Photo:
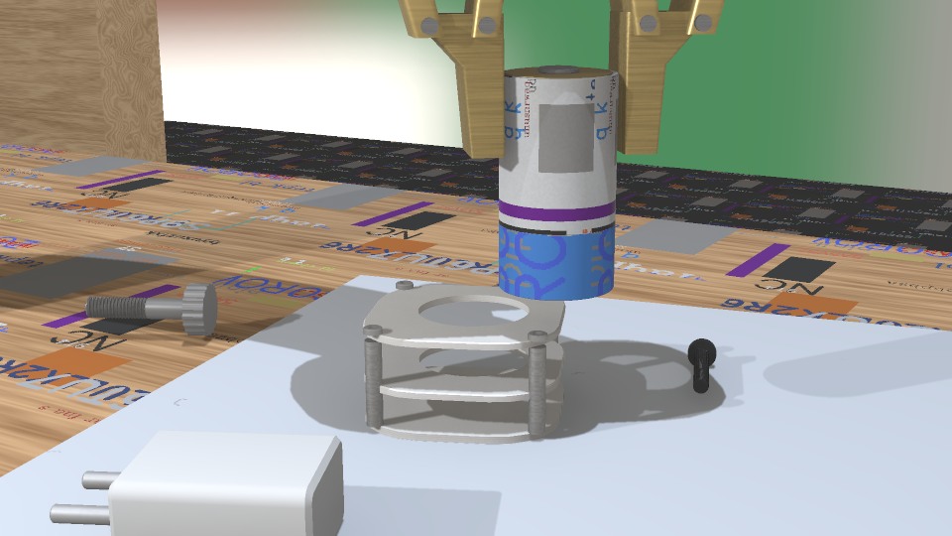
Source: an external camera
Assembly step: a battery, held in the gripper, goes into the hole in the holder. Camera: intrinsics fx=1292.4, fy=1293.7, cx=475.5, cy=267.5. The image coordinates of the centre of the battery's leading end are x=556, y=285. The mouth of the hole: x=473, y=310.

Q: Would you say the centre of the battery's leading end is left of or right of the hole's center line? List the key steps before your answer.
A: Bottom at x=556, y=285, hole at x=473, y=310
Gap along the axis ≈ 13.1 mm
Pushed straight in, it lands at x=555, y=329
Its miss has a component of 81.7 px right
Scale that way ≈ 3.37 px/mm
Offset = 81.7 / 3.37 = 24.2 mm
Answer: right

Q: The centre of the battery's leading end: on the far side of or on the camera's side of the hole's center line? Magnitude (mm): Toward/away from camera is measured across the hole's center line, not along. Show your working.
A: Bottom at x=556, y=285, hole at x=473, y=310
Gap along the axis ≈ 13.1 mm
Pushed straight in, it lands at x=555, y=329
Its miss has a component of 19.2 px towards the camera
Scale that way ≈ 0.98 px/mm
Offset = 19.2 / 0.98 = 19.6 mm
Answer: camera's side, 19.6 mm
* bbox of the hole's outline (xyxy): [418, 294, 529, 326]
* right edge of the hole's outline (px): x=529, y=310
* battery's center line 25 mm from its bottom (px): x=557, y=200
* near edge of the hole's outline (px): x=471, y=326
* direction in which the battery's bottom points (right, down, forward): [0.00, 0.97, 0.25]
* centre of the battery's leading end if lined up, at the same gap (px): x=473, y=268
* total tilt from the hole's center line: 0°
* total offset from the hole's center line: 31.3 mm
